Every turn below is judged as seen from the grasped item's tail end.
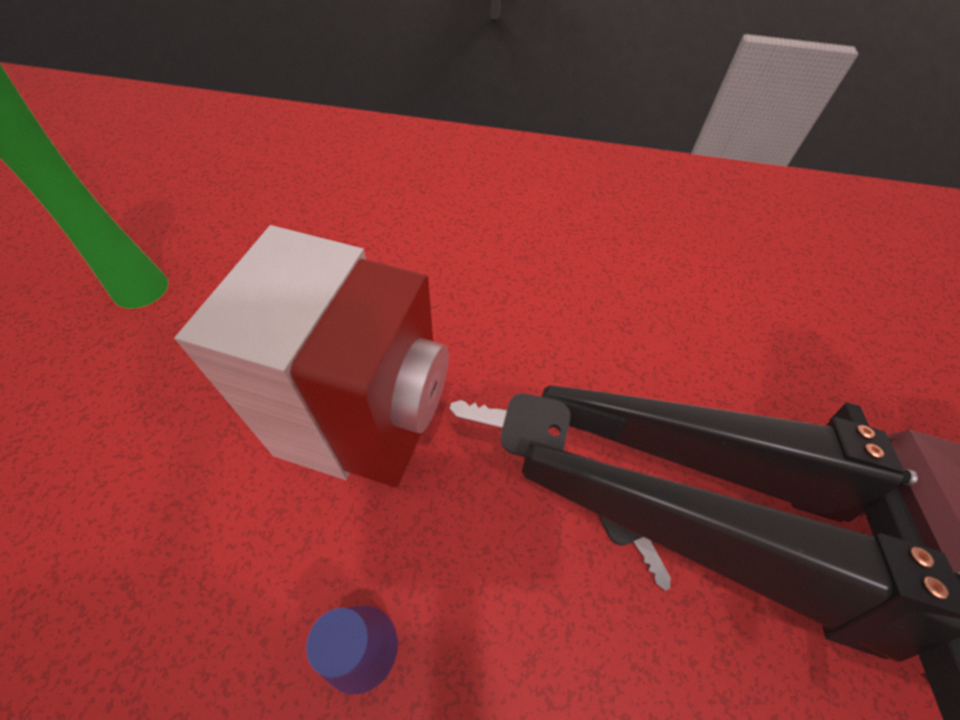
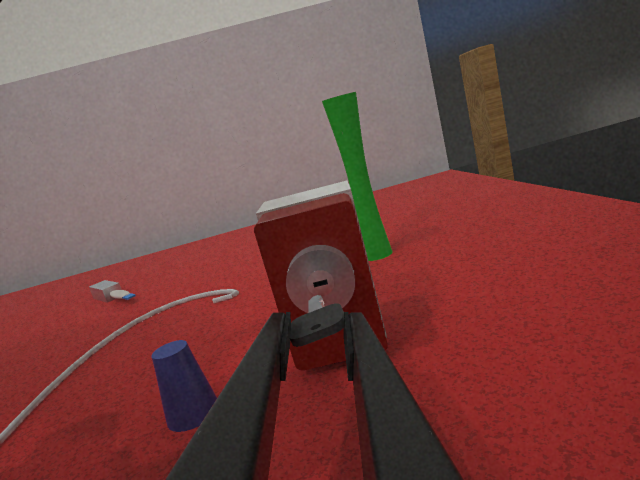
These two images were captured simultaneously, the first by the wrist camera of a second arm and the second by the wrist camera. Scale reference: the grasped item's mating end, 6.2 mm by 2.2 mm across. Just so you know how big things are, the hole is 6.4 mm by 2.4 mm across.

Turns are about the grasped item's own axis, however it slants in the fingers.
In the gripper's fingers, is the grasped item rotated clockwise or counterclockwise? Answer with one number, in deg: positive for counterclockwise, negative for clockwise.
+22

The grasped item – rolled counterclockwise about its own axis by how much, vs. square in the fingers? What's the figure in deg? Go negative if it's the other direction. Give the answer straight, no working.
+22
